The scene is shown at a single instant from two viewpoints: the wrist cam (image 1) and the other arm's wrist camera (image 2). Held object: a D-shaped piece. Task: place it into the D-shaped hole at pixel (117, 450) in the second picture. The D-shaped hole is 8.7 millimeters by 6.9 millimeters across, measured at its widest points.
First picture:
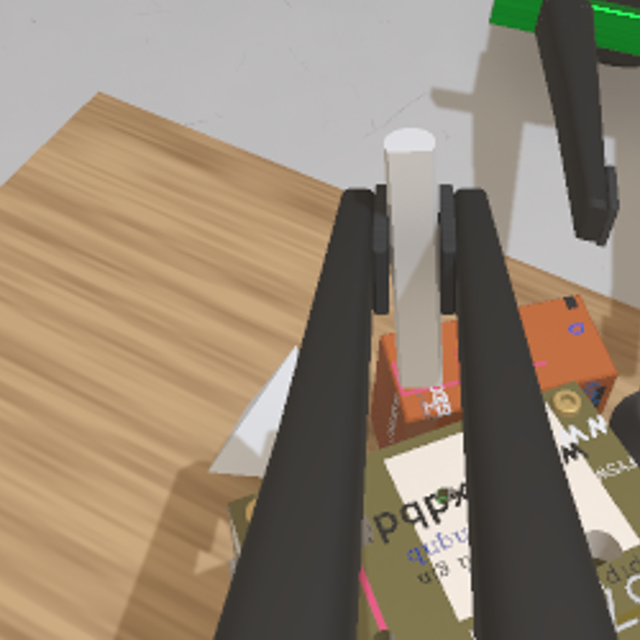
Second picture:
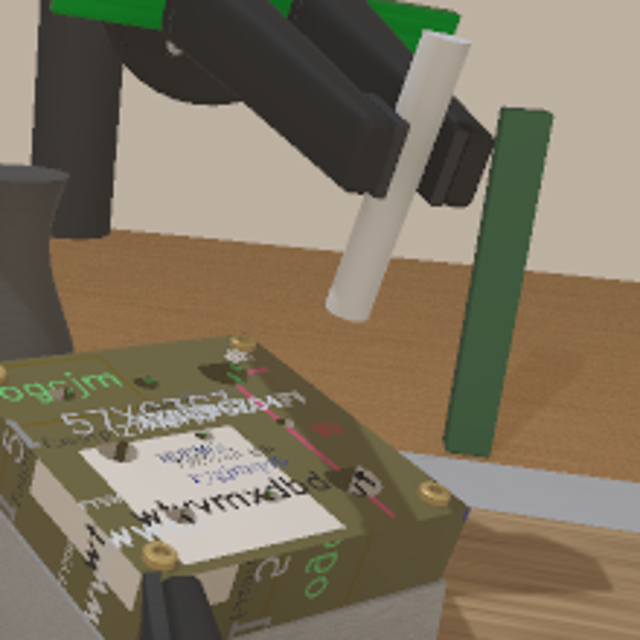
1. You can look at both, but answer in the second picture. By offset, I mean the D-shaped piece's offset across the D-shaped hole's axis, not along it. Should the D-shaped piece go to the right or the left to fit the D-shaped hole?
It should go to the left.
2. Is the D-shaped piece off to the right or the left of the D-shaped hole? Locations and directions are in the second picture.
It's off to the right.
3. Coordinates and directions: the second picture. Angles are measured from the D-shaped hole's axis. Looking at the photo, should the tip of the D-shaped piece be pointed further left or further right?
It should be pointed further right.
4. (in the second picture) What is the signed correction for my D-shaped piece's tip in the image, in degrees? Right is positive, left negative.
2°
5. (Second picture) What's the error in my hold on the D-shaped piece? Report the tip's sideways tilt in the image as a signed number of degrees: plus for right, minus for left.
-2°
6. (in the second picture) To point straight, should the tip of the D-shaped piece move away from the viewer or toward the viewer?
away
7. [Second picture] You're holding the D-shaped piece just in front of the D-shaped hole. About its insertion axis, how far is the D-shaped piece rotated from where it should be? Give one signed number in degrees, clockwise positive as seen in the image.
+23°
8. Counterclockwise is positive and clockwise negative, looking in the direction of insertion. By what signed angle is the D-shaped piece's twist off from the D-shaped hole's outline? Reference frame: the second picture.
-23°
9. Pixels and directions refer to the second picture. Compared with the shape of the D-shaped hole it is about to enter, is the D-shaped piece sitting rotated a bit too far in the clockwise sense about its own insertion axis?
Yes
